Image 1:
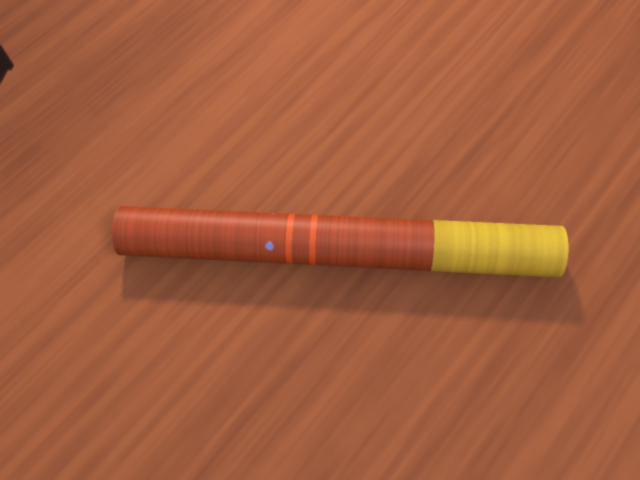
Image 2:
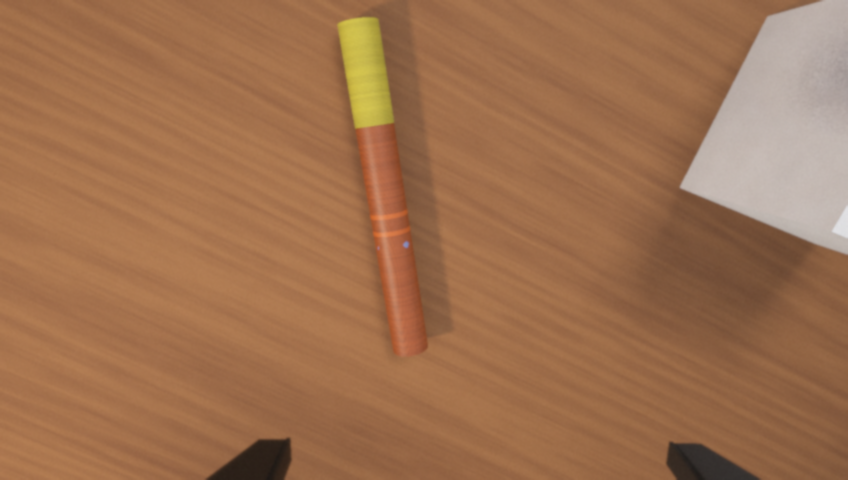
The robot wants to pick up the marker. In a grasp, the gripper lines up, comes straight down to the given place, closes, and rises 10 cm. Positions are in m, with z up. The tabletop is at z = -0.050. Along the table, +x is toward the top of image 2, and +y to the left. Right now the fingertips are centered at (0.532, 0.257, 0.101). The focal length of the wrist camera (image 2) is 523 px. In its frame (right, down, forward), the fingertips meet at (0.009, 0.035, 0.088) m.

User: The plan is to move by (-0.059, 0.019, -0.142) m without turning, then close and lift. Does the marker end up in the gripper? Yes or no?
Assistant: No

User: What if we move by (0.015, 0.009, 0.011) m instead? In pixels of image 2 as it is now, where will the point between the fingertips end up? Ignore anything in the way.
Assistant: (428, 406)

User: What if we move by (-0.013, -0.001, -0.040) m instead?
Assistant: (466, 395)

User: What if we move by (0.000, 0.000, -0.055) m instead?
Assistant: (458, 322)

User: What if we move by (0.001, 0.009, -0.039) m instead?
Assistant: (424, 345)

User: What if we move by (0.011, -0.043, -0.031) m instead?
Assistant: (661, 319)
